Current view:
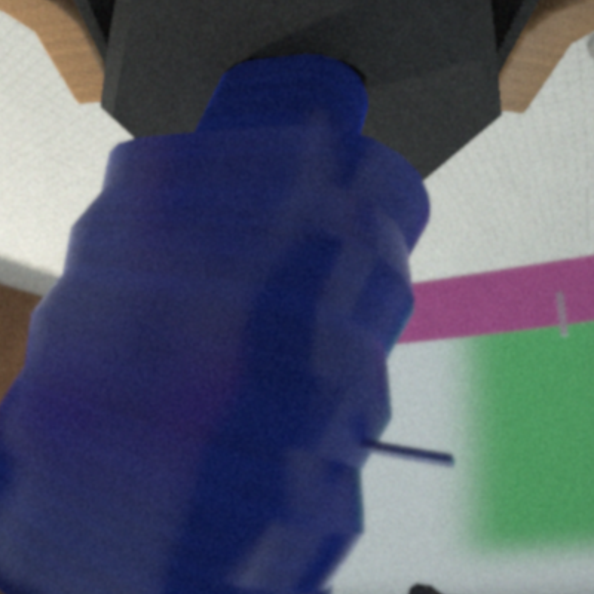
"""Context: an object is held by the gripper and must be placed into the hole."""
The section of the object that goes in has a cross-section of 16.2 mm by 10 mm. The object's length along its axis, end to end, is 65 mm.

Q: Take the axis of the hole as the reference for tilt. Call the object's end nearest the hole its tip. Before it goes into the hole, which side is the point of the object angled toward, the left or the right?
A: It's angled toward the right.
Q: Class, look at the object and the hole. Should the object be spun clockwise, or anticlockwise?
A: clockwise
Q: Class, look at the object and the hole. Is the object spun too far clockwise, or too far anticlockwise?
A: anticlockwise
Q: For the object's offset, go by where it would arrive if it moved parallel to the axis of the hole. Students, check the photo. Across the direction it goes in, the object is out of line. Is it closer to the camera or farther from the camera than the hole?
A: Closer
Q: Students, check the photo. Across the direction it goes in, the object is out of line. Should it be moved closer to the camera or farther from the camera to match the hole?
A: Farther
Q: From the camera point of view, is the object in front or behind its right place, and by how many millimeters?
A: In front, 1.9 mm
